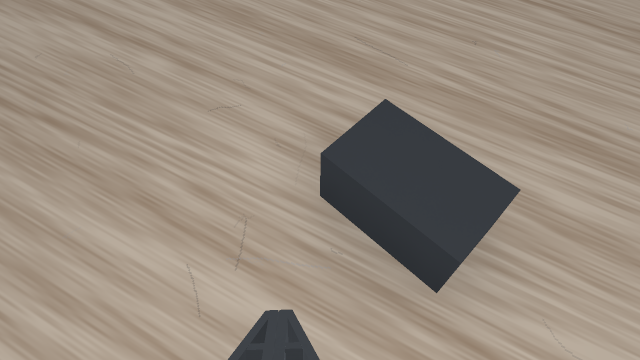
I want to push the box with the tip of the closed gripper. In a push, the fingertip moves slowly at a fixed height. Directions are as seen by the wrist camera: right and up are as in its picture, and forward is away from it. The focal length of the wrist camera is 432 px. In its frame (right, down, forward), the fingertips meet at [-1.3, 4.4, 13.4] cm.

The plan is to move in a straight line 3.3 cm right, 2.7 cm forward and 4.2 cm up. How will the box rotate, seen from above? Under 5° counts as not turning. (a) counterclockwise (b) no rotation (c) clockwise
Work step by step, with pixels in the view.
The push goes from [279, 322] to [373, 187].
In the view, it goes mostly up.
The center of mass is at [410, 193]. Projected to the push's height, it's at [412, 185].
The push's line passes left of the center of mass.
Pushing up, left of the center of mass, turns it clockwise.
Answer: c

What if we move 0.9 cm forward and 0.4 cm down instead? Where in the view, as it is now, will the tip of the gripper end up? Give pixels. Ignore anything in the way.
[281, 326]

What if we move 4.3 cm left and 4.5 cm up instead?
[139, 177]

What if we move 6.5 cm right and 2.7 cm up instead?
[488, 234]
